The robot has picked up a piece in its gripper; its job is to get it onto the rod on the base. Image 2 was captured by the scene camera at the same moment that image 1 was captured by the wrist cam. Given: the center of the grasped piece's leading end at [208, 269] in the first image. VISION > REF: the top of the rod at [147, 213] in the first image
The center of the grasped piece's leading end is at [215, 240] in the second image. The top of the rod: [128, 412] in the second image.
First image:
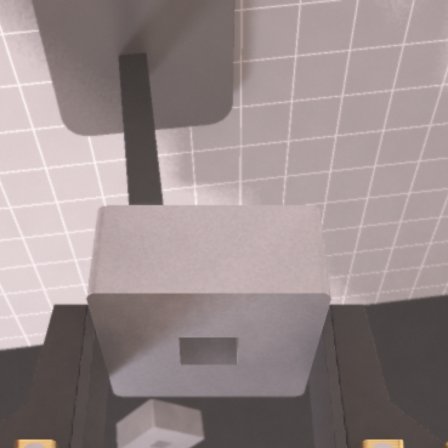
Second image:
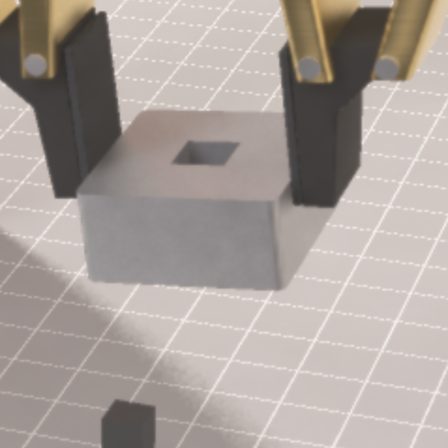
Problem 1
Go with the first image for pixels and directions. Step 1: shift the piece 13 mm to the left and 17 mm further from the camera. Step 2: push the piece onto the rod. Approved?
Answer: No. Tilt the piece's tail end 7° to the right and 2° nearer to the camera, pivoting on its leading end. Then make that move, and slide it straight on.
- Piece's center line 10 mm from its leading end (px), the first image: [208, 309]
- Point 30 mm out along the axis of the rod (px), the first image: [155, 305]
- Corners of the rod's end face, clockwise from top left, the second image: [115, 399], [156, 406], [142, 426], [101, 418]
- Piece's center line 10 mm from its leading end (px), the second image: [210, 197]
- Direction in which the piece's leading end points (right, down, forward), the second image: [0.16, 0.87, 0.47]
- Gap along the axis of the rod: 34 mm
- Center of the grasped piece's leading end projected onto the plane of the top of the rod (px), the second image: [210, 385]
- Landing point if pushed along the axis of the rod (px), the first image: [191, 160]

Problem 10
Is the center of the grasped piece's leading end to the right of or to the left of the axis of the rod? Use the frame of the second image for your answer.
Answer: Right

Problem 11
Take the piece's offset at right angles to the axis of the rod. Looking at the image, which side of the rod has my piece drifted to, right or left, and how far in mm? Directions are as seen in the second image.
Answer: Right, 17 mm
